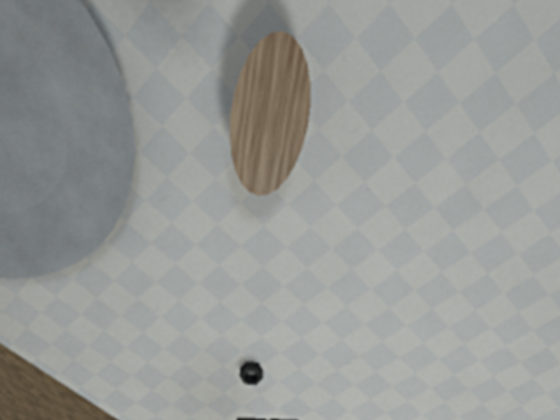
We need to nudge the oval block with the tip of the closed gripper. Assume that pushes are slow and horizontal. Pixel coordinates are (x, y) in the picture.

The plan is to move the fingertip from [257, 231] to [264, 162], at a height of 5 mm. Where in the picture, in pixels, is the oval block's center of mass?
[269, 116]

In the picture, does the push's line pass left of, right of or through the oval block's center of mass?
Through it

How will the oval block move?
It slides along with almost no turn.
